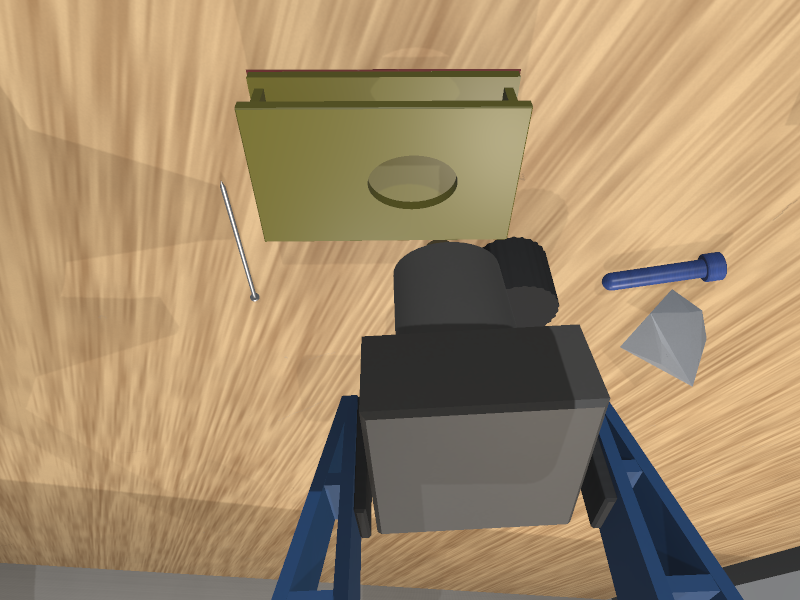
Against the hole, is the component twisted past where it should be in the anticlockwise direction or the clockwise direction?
anticlockwise
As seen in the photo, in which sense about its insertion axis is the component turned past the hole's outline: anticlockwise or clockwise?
anticlockwise
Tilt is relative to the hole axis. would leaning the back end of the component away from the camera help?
yes
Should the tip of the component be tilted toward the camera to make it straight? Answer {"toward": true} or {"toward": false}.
{"toward": true}
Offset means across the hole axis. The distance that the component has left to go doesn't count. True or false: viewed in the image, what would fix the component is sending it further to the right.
False
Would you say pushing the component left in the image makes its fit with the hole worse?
No
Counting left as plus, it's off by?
-7.5 mm
